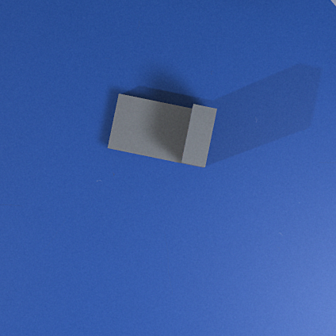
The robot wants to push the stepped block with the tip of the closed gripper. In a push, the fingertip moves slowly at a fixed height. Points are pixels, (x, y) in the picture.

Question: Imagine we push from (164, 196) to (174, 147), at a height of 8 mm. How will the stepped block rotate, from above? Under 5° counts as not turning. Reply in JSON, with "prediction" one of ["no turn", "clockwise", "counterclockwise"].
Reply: {"prediction": "no turn"}
